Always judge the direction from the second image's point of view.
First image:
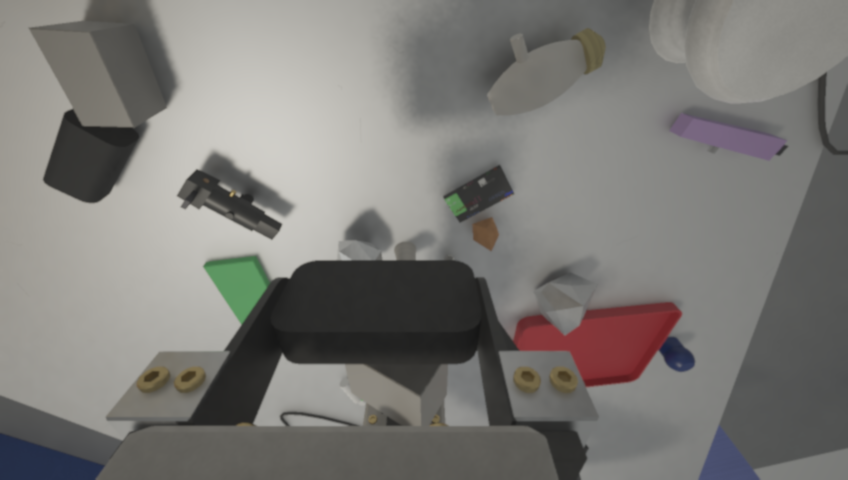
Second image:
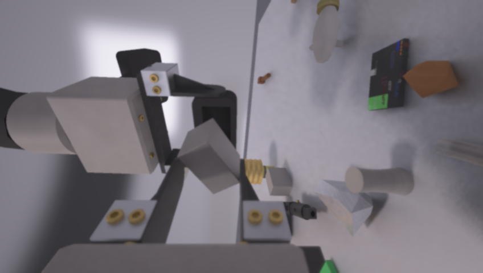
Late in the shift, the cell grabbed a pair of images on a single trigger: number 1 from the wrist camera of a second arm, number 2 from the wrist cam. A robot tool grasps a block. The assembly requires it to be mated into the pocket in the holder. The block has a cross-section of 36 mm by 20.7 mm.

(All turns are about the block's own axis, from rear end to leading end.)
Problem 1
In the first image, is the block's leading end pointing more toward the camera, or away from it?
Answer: Toward

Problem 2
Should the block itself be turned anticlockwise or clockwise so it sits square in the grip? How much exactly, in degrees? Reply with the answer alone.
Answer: Clockwise, 32 degrees
